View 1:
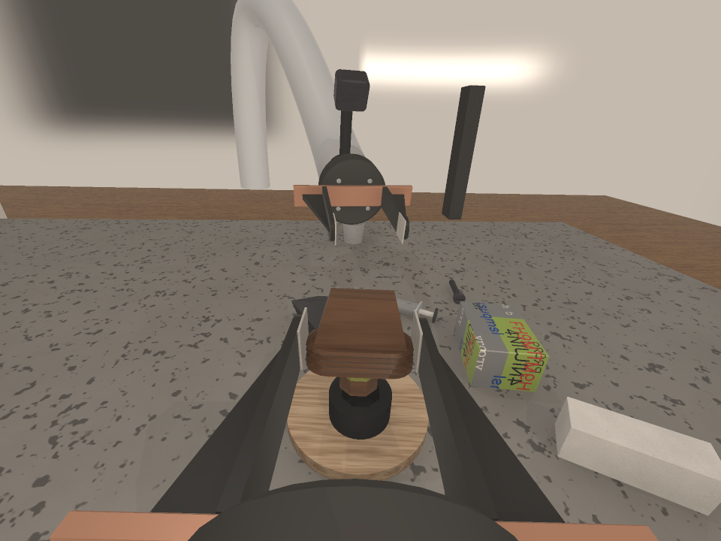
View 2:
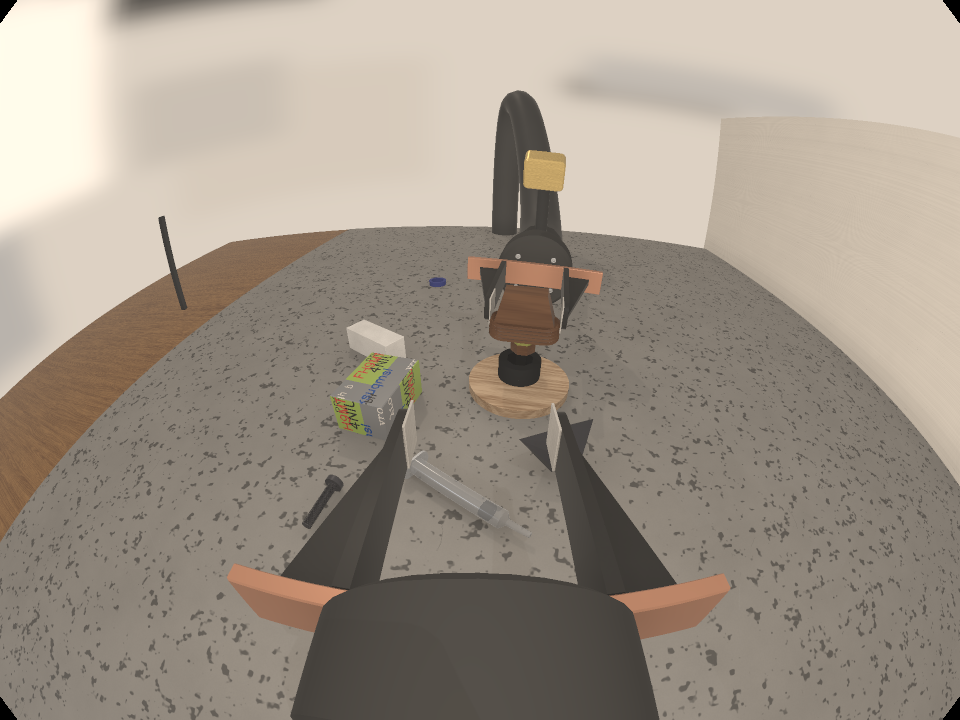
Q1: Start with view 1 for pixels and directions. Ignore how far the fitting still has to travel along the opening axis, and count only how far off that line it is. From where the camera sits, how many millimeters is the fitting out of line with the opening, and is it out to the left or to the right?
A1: 1.5 mm, to the left
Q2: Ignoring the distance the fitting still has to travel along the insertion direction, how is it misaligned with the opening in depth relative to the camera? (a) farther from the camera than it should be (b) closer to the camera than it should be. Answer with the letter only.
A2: b
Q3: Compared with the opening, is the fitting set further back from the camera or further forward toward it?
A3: Further forward
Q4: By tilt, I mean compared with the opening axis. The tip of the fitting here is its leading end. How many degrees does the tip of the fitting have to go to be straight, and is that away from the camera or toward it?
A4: 6°, away from the camera
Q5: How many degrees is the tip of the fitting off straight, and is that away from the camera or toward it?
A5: 6°, toward the camera
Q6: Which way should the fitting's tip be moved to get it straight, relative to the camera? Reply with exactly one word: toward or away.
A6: away
